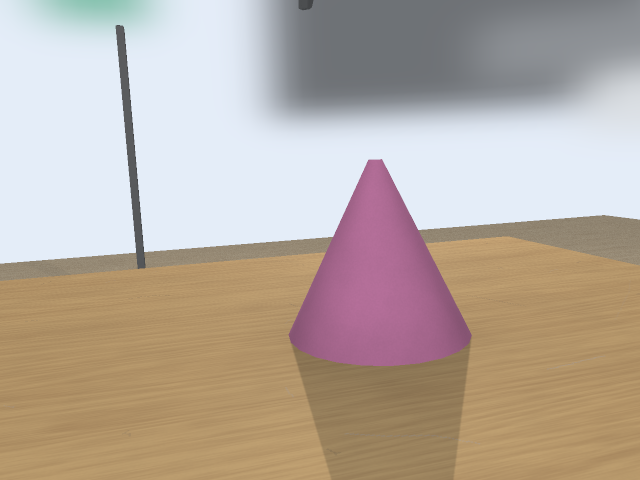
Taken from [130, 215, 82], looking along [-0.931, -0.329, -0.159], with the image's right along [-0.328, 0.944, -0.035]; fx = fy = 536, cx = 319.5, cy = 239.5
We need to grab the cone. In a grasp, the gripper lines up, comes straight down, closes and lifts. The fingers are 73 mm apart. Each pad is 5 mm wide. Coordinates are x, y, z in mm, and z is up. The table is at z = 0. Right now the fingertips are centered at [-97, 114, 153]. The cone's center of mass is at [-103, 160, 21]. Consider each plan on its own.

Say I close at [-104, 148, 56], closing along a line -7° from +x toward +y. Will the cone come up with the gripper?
No

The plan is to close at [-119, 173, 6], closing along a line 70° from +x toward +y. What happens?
A finger hits the cone on the way in.
